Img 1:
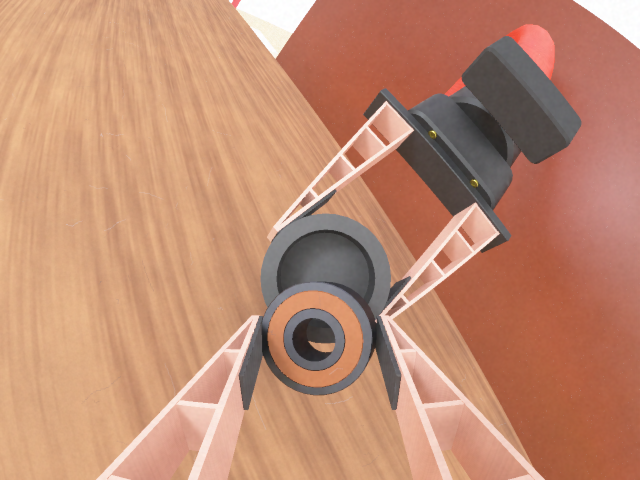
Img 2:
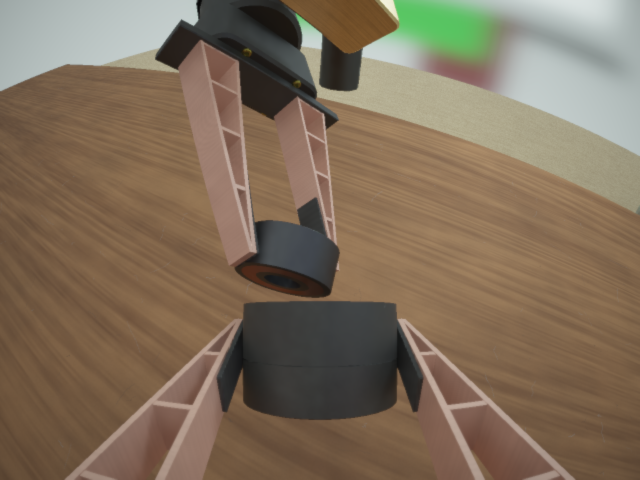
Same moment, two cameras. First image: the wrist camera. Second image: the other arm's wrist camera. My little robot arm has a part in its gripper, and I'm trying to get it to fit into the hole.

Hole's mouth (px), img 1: (326, 279)
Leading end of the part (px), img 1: (325, 333)
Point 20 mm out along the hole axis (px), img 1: (328, 282)
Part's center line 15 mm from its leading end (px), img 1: (313, 339)
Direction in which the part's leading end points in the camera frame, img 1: [0.25, 0.12, 0.96]
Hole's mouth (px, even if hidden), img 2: (320, 305)
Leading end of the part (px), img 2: (282, 281)
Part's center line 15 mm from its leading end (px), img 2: (292, 243)
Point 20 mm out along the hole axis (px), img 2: (320, 243)
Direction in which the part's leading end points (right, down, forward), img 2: [-0.22, 0.90, -0.38]
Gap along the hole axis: 9.0 mm
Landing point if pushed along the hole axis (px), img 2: (281, 307)
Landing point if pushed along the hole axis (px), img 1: (324, 328)
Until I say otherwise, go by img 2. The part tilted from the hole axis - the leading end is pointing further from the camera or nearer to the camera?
Nearer
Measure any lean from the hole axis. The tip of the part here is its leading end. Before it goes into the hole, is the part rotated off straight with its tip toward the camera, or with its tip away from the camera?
It's rotated with its tip toward the camera.
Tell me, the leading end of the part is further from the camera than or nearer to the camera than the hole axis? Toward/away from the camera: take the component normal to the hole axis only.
Further
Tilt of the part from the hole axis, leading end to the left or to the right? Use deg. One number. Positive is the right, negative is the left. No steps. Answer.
-13
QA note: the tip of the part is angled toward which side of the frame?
Left
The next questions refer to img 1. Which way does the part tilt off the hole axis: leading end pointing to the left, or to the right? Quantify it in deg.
Right, 15 degrees
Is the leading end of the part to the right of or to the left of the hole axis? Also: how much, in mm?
Left, 0.5 mm
